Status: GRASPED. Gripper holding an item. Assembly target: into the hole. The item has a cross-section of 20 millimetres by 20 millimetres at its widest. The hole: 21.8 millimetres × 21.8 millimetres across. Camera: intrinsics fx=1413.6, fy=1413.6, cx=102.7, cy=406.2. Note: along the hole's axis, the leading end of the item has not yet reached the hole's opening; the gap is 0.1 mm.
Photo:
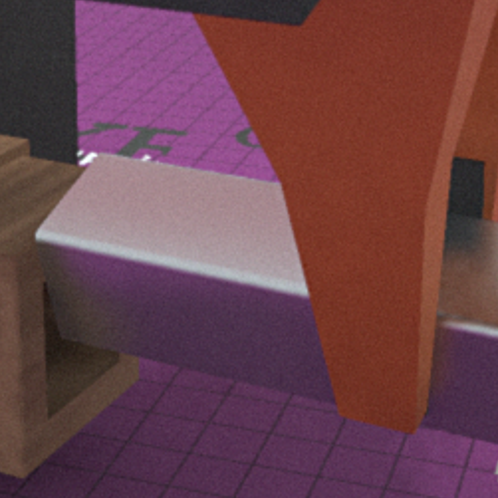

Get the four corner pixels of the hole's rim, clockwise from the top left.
(42,283), (119,231), (120,360), (47,420)

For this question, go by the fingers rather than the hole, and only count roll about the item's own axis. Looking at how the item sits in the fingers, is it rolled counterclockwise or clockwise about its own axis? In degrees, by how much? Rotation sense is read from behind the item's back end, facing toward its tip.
0.0 deg

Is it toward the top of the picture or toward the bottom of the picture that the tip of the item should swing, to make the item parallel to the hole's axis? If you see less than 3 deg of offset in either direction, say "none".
none

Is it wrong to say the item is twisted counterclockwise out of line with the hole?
No

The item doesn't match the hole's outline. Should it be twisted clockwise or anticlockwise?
clockwise

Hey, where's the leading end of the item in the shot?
(82,246)

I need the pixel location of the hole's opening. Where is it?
(83,324)

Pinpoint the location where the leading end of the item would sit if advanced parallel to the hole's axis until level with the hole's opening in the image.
(81,246)

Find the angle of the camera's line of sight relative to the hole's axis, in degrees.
62.3 deg

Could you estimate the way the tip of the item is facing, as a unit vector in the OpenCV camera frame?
[-0.87, -0.23, 0.44]

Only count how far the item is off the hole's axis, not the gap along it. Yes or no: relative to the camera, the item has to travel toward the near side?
No

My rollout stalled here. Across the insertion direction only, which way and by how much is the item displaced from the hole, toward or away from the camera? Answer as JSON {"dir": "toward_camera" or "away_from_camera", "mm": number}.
{"dir": "toward_camera", "mm": 6}

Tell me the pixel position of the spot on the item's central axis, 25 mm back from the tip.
(241,279)
